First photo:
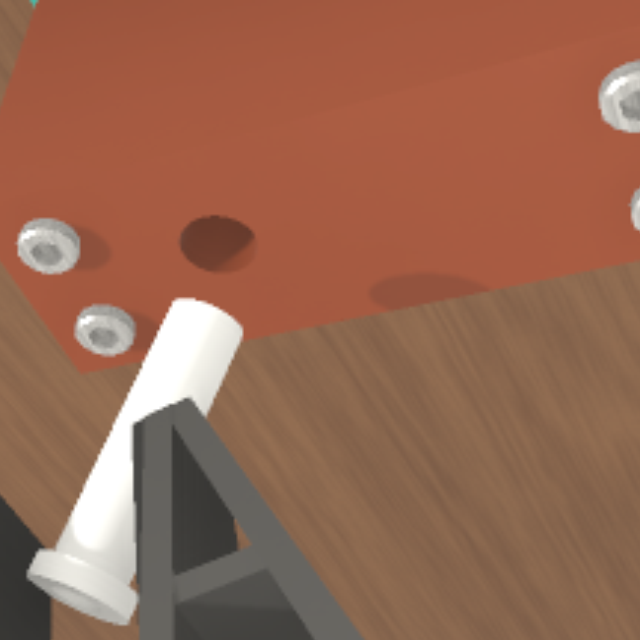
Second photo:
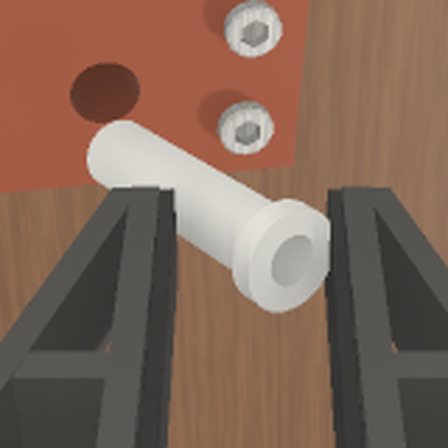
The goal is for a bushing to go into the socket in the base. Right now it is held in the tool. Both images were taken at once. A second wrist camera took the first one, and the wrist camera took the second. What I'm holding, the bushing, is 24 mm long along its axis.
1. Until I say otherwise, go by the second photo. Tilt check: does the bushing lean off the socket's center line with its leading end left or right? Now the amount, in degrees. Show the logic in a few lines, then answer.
Leading end at [117, 152]
20 mm back along its center line: [256, 238]
If it were straight, that would be at [161, 297]
The difference has a component of 108.3 px right
At about 13.23 px/mm, that's 108.3 / 13.23 = 8.2 mm
Its rear end leans asin(8.2 / 20) = 24° that way, so its leading end points left
Answer: left, 24°
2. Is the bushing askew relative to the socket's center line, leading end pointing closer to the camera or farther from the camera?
farther
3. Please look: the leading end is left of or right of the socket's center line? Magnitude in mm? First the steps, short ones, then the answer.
Leading end at [117, 152], socket at [105, 93]
Gap along the axis ≈ 9.3 mm
Pushed straight in, it lands at [100, 98]
Its miss has a component of 5.8 px left
Scale that way ≈ 10.77 px/mm
Offset = 5.8 / 10.77 = 0.5 mm
Answer: left, 0.5 mm
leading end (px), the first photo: [207, 319]
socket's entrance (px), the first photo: [218, 245]
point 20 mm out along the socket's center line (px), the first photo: [188, 430]
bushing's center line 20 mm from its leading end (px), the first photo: [101, 546]
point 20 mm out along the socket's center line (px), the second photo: [144, 218]
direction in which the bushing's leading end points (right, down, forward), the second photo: [-0.61, -0.30, 0.74]
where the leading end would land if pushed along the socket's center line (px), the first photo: [220, 239]
